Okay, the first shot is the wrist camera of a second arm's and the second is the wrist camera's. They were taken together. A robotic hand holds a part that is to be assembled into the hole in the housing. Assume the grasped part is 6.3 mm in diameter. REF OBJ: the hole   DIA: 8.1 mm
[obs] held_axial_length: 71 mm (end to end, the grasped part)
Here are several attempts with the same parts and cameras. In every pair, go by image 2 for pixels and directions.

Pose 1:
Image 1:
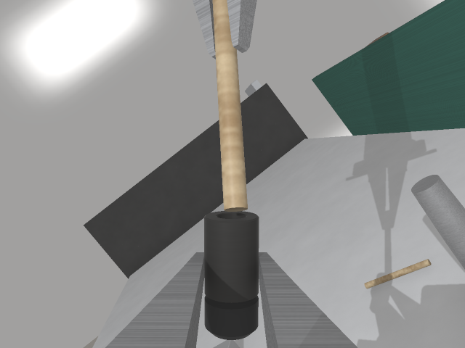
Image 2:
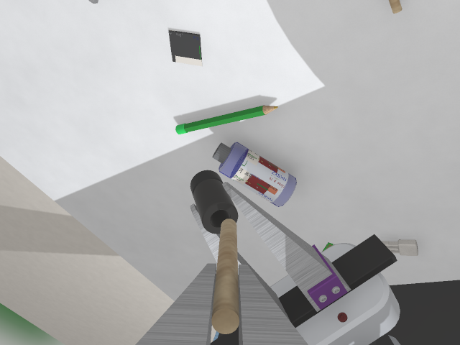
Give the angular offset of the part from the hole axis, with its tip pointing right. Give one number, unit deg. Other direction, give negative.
8
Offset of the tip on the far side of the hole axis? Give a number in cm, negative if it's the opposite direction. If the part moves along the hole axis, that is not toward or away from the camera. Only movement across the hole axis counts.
0.3
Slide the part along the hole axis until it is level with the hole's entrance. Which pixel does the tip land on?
[227, 223]

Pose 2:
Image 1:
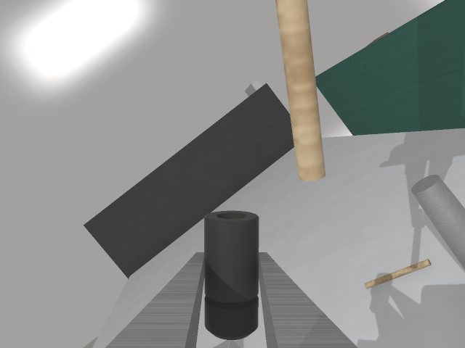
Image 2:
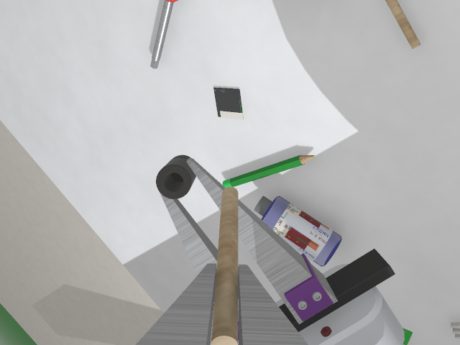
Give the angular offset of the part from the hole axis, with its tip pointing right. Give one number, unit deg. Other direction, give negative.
1
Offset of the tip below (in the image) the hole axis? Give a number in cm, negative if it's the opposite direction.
0.2
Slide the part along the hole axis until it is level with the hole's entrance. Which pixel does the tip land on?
[230, 186]

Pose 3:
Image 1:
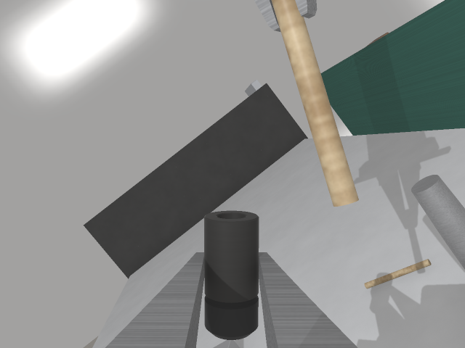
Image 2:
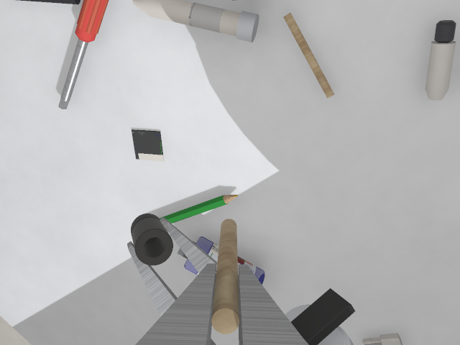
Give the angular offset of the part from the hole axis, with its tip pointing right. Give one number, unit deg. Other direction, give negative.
17
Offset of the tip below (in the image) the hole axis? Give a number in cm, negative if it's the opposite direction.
-0.8
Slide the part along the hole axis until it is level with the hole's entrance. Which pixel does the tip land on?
[225, 223]

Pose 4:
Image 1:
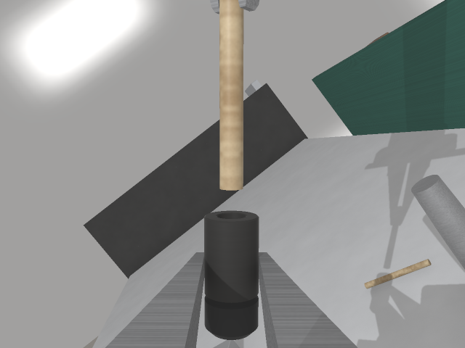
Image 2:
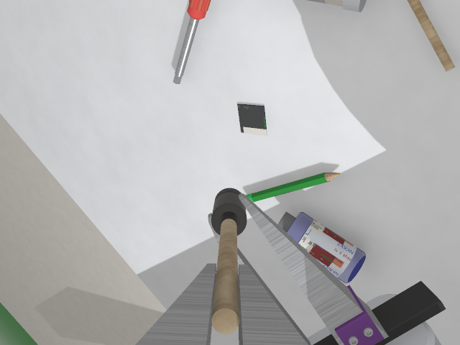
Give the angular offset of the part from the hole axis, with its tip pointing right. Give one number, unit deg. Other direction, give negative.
0
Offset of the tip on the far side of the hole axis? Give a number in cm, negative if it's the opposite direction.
0.0
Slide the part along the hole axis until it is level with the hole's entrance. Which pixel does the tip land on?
[229, 220]
